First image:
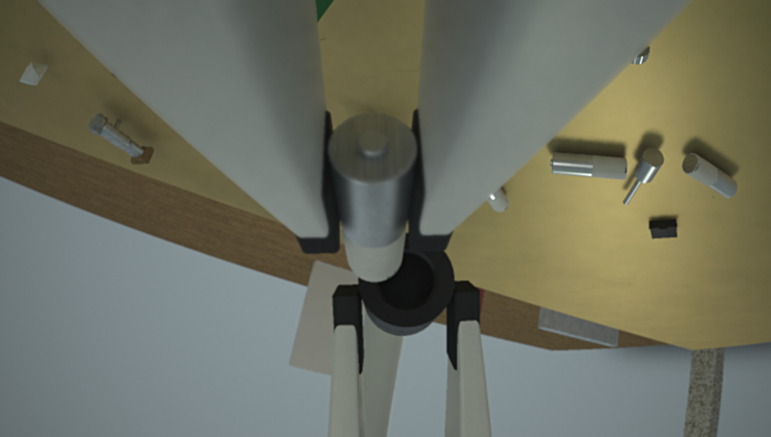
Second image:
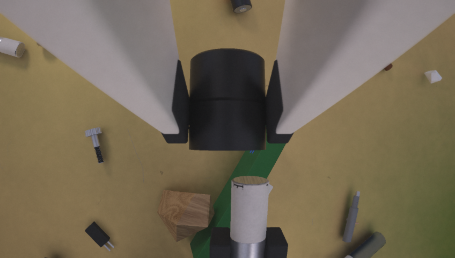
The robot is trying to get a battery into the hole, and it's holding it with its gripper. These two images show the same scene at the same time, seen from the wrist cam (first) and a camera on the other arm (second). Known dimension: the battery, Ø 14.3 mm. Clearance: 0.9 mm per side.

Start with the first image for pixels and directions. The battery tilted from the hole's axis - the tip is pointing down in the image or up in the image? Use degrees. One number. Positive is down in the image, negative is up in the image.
6

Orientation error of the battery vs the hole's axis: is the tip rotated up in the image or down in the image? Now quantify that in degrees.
6 degrees down

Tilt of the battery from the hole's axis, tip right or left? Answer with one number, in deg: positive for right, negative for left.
-1

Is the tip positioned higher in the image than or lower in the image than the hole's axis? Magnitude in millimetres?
4 mm higher

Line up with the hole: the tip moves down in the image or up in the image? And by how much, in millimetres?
4 mm down

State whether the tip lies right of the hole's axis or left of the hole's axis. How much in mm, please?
9 mm left

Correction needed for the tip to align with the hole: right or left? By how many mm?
9 mm right
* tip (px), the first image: [374, 256]
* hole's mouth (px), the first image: [406, 278]
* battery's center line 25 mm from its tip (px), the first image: [373, 214]
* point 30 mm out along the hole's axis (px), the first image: [412, 250]
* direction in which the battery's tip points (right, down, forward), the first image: [-0.01, 0.43, 0.90]
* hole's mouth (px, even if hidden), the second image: [227, 149]
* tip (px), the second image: [250, 179]
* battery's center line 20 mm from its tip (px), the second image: [248, 227]
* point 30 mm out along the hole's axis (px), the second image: [227, 229]
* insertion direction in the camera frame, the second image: [0.00, -1.00, 0.05]
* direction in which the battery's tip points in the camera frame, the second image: [0.02, -1.00, -0.05]
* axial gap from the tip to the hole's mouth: 12 mm
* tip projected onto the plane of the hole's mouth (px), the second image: [250, 149]
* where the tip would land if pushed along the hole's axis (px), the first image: [375, 266]

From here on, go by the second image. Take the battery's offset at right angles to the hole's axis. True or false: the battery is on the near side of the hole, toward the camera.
False
